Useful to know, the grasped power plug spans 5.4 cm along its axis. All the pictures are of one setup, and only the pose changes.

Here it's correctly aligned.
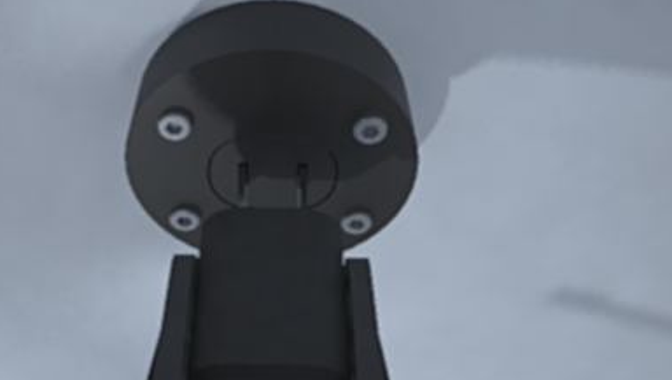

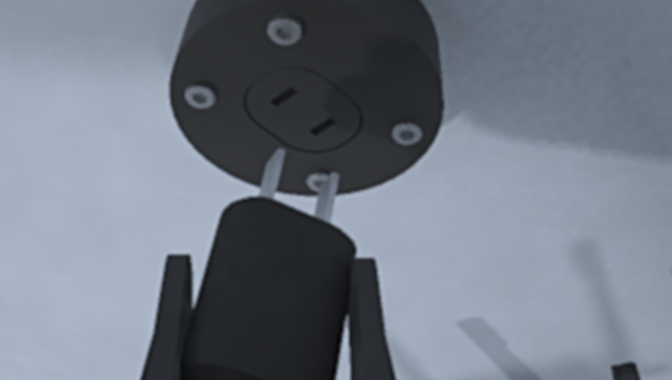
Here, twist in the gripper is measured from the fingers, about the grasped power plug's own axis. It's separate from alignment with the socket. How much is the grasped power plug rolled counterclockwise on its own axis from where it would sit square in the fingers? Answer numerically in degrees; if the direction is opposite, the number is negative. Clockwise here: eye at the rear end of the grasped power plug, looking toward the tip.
-23
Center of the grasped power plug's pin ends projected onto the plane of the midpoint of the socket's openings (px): [309, 108]
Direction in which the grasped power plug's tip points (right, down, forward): [0.19, -0.82, 0.54]

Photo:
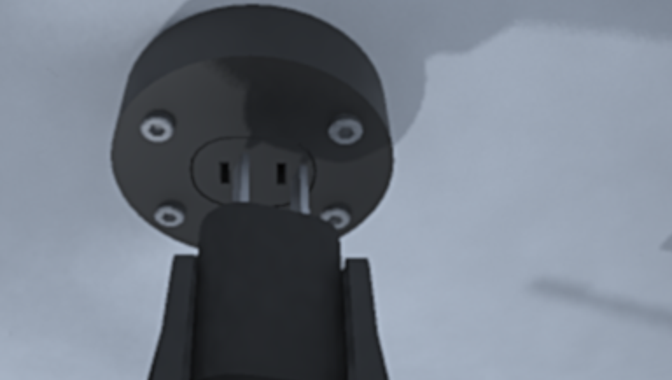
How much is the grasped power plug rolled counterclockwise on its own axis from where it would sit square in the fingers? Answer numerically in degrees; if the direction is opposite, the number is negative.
-18
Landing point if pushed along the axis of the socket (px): [270, 152]
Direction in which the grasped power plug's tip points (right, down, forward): [0.00, -0.83, 0.56]

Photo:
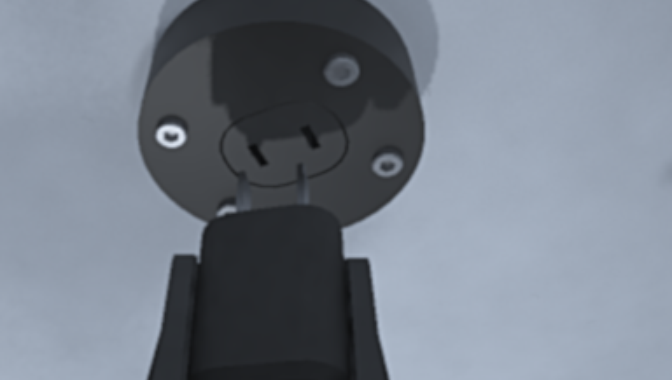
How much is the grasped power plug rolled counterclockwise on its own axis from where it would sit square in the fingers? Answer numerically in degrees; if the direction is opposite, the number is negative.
12
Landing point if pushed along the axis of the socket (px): [274, 154]
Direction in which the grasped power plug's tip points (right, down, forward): [0.02, -0.76, 0.65]

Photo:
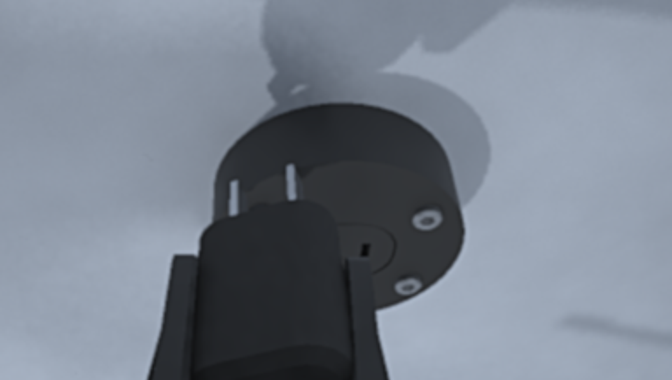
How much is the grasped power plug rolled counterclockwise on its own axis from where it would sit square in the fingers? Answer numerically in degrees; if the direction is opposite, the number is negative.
20
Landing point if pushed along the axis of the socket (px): [266, 178]
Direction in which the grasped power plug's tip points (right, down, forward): [-0.02, -0.71, 0.71]

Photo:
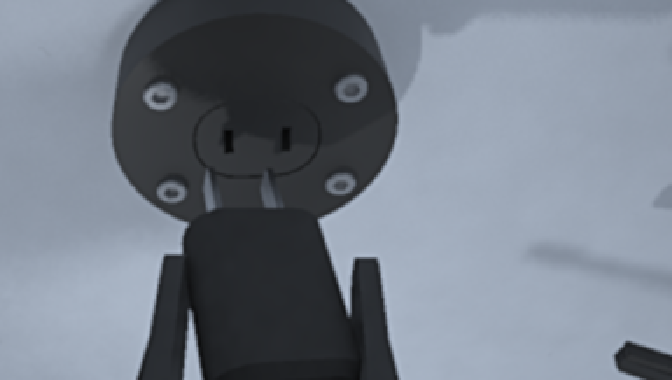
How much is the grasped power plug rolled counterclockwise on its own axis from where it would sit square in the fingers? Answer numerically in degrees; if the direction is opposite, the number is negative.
-11
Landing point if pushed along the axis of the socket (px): [236, 152]
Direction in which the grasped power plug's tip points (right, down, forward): [-0.19, -0.75, 0.63]

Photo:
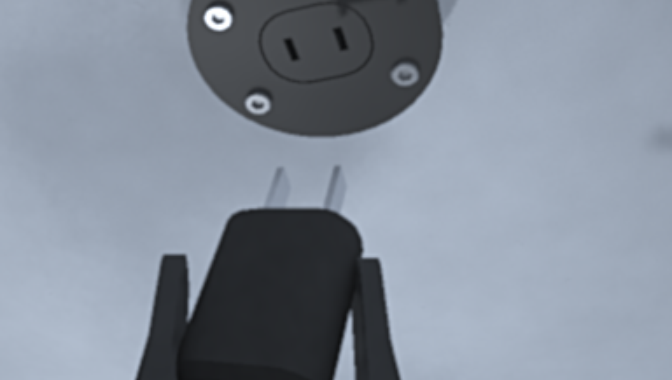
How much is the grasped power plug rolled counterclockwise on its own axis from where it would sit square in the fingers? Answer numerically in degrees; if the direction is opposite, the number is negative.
17
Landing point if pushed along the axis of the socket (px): [322, 69]
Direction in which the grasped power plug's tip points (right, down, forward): [0.25, -0.76, 0.60]

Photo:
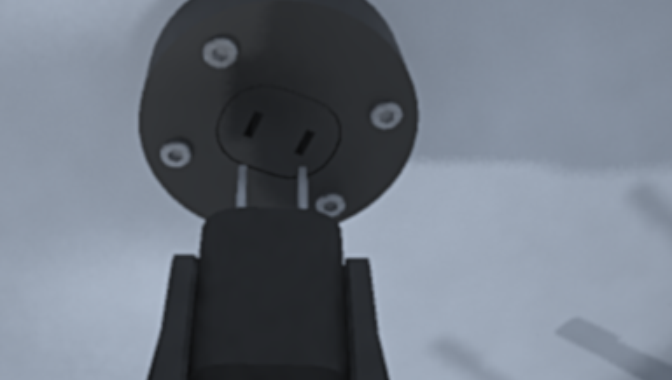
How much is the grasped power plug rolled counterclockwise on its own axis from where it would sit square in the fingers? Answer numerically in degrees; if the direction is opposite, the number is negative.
0
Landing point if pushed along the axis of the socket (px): [271, 146]
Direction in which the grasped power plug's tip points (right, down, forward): [0.02, -0.76, 0.65]
